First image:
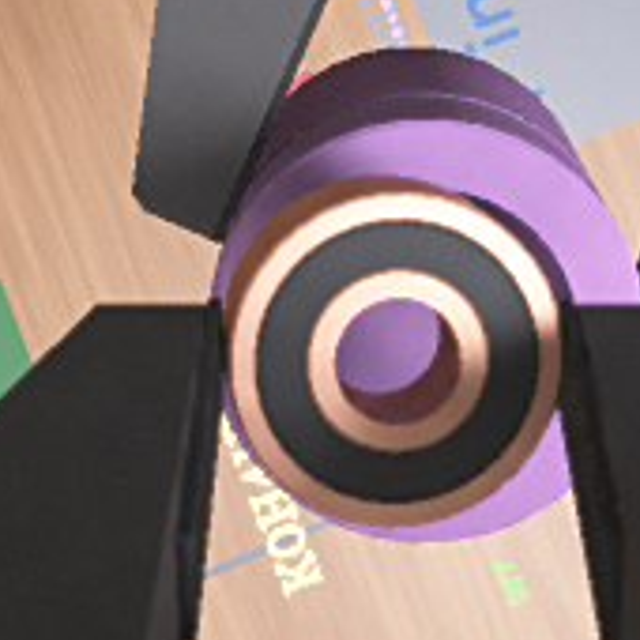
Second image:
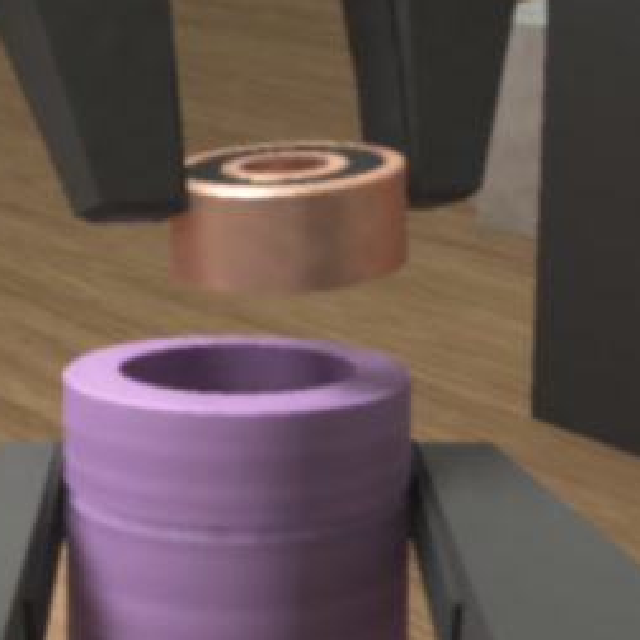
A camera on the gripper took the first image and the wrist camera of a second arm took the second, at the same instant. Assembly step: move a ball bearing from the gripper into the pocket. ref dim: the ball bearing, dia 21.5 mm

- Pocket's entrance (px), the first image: (426, 336)
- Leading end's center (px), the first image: (379, 333)
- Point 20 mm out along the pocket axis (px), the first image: (438, 434)
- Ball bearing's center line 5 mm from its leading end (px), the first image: (389, 348)
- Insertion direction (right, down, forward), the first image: [0.01, -0.15, 0.99]
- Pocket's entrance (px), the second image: (237, 367)
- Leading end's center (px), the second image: (289, 259)
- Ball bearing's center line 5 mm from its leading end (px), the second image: (286, 206)
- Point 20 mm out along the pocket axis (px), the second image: (237, 152)
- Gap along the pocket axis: 10.4 mm
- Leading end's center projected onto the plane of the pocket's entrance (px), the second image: (288, 371)
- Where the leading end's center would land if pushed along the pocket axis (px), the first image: (377, 289)
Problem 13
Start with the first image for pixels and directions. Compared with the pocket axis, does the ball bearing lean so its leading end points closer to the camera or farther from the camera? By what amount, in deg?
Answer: Farther, 5°
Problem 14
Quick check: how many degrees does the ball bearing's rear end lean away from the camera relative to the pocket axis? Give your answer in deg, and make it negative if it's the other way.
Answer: -5
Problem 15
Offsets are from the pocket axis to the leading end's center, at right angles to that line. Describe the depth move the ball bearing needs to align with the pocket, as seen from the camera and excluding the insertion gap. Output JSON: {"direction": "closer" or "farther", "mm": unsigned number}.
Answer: {"direction": "farther", "mm": 3.9}
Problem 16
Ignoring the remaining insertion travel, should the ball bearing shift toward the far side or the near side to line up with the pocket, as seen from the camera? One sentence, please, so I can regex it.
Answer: It should shift toward the far side.
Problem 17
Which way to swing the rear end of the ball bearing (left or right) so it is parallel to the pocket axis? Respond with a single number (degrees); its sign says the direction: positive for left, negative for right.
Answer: 7
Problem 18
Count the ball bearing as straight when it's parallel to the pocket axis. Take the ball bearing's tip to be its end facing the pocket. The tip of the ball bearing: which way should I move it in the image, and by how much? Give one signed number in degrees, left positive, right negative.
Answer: -7°
